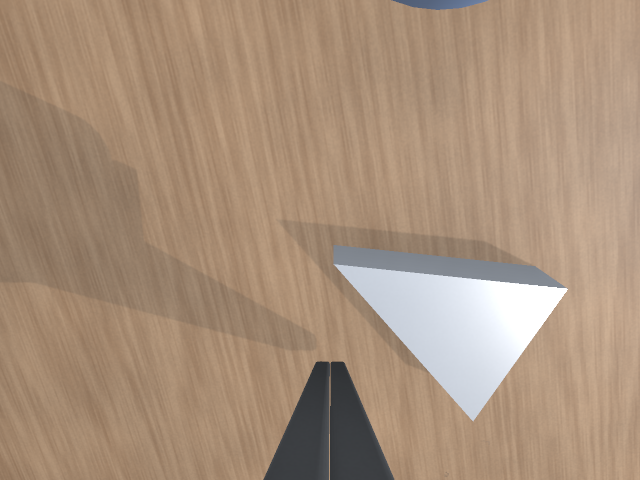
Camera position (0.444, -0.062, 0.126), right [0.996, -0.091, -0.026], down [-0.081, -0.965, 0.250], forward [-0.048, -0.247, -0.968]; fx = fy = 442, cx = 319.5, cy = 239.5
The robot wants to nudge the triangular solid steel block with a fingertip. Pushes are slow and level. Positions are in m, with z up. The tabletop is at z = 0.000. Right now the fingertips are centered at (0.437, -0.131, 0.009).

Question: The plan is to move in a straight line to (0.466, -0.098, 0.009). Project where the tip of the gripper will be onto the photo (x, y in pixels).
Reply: (424, 253)

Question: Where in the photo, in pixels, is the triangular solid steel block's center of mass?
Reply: (449, 313)

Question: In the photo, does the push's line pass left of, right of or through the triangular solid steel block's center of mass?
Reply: Left of it

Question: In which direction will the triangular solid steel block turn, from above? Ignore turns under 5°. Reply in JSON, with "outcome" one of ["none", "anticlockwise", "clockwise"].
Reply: {"outcome": "clockwise"}
